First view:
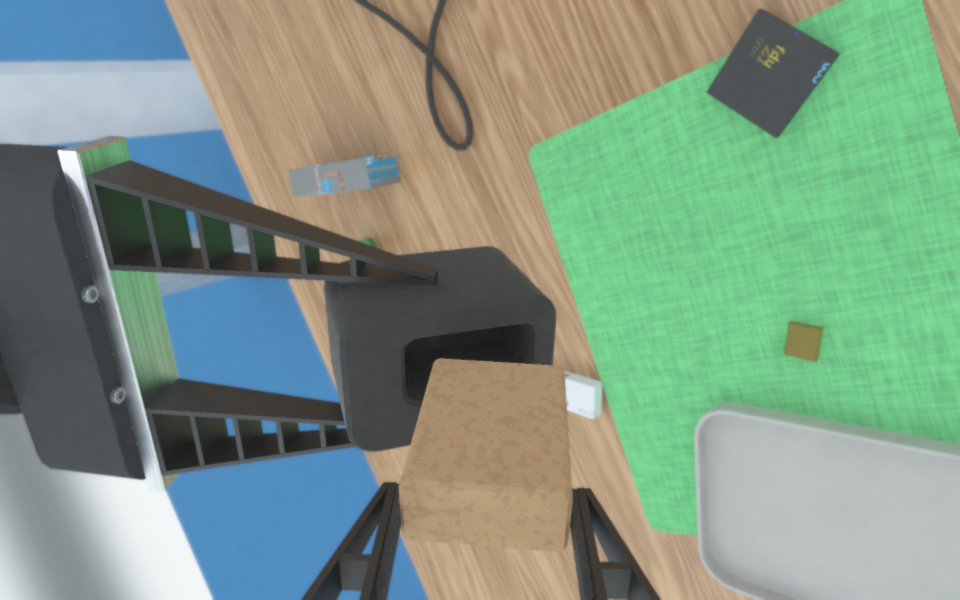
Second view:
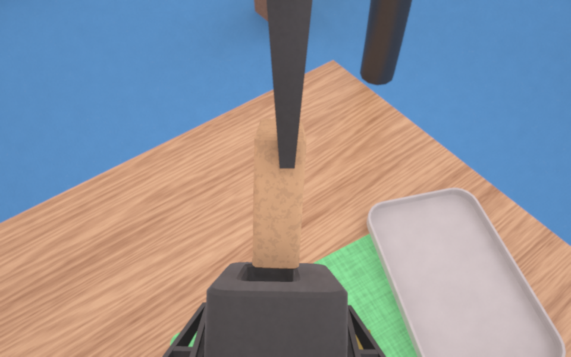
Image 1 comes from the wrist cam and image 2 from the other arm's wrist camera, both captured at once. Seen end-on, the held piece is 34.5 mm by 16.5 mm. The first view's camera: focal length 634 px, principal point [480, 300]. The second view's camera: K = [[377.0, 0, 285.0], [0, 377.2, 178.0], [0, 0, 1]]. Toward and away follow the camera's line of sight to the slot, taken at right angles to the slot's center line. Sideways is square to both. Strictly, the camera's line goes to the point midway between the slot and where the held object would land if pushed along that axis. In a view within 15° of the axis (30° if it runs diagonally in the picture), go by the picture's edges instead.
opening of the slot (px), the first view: [473, 364]
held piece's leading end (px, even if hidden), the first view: [498, 386]
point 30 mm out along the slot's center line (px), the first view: [511, 428]
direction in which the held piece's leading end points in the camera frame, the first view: [0.09, -0.44, 0.89]
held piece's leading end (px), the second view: [276, 245]
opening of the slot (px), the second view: [269, 271]
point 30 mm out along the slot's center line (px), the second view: [271, 192]
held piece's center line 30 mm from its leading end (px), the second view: [279, 172]
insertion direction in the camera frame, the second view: [-0.02, 1.00, -0.08]
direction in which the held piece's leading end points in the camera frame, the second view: [-0.04, 0.95, 0.32]
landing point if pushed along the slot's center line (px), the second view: [275, 269]
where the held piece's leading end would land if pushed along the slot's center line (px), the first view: [486, 369]

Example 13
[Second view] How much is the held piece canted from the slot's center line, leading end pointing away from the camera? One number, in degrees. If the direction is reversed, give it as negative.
+23

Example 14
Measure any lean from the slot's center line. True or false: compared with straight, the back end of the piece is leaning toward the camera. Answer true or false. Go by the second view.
true

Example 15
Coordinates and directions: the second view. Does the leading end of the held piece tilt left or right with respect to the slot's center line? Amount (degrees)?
left, 1°

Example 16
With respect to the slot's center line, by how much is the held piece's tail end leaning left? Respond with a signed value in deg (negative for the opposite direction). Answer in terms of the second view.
-1

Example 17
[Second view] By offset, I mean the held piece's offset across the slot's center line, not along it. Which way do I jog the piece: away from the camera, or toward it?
toward

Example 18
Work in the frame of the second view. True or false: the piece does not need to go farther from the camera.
True

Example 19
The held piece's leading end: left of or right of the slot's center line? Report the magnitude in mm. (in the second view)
right, 2.4 mm

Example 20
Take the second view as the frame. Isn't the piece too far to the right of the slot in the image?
Yes
